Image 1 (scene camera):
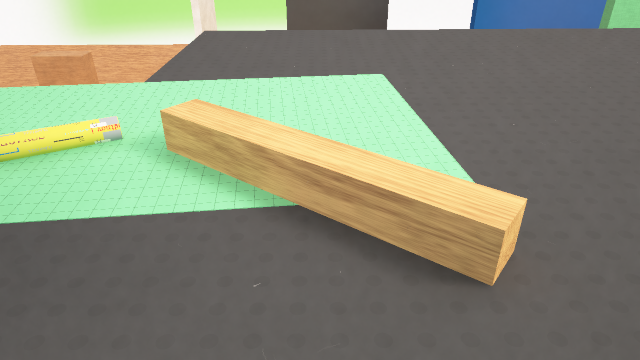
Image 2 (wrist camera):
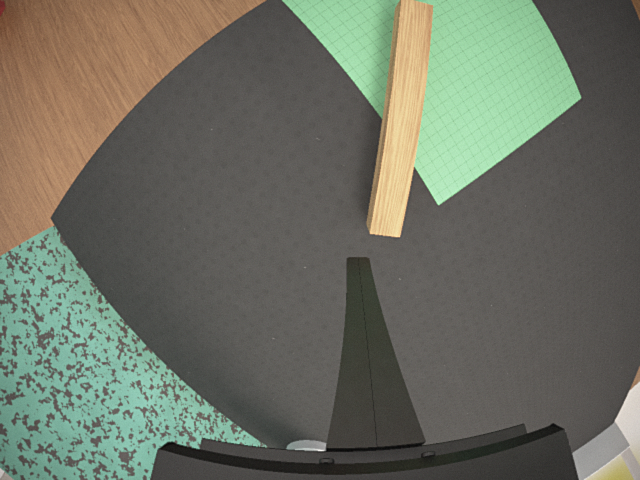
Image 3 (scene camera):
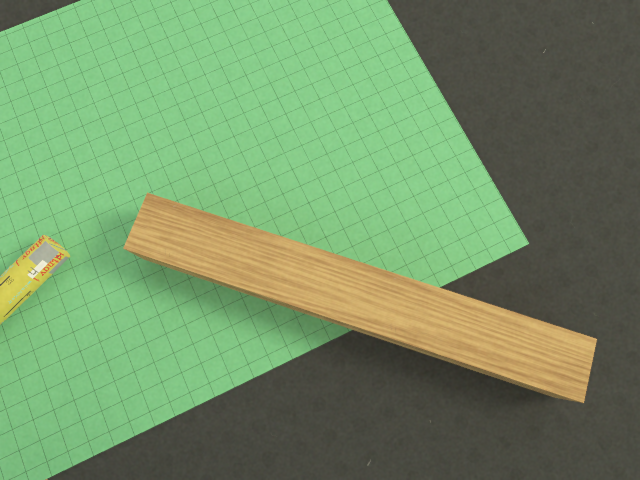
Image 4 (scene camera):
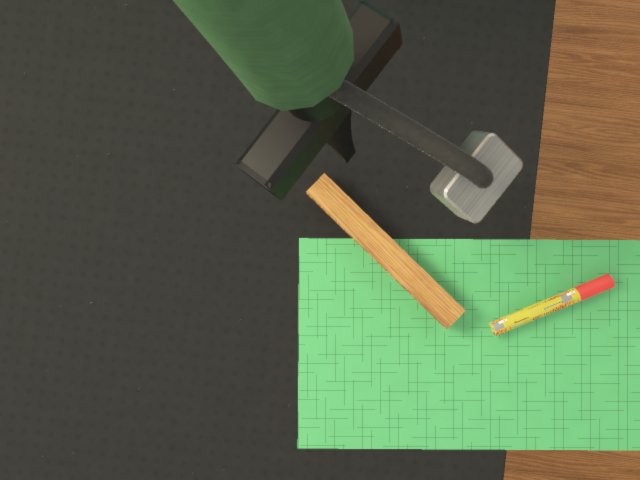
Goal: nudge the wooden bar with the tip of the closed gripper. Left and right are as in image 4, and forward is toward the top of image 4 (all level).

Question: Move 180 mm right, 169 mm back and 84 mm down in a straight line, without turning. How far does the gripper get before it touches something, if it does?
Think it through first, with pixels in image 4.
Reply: Path of the gripper's tip: [349, 156] to [513, 325]
Height above the table: 109 mm to 25 mm
Nothing is in the way.
Answer: All the way
